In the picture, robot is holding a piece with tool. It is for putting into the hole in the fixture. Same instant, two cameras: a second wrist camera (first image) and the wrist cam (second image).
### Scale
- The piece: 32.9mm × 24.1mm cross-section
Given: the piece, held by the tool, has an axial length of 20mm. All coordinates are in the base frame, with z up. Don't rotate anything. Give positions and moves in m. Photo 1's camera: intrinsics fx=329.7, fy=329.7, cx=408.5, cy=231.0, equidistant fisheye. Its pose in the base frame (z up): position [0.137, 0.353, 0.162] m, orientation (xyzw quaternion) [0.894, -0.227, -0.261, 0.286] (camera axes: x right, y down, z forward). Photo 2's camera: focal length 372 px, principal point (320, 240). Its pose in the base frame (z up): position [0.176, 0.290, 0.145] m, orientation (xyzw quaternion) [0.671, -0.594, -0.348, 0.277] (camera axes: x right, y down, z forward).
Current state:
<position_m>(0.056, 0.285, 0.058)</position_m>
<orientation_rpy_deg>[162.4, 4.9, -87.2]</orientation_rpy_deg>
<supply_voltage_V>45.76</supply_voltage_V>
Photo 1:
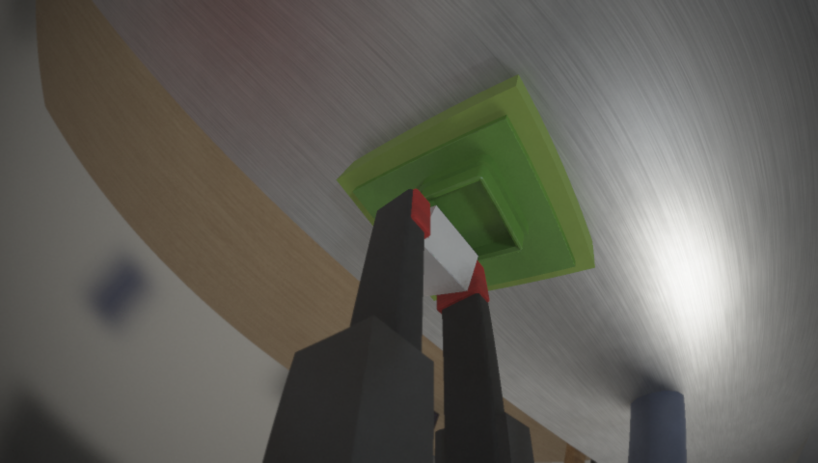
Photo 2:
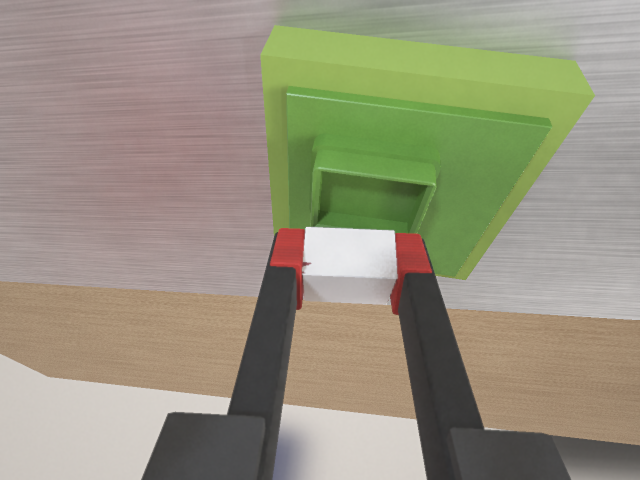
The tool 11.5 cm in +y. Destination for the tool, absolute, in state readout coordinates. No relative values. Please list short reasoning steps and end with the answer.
Now at (0.056, 0.285, 0.058)
Move by (0.000, 0.115, 0.000)
x: 0.056 + 0.000 = 0.056
y: 0.285 + 0.115 = 0.400
z: 0.058 + 0.000 = 0.058
Answer: (0.056, 0.400, 0.058)

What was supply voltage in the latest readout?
45.76 V

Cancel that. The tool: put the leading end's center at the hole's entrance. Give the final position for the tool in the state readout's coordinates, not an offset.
(0.068, 0.280, 0.049)
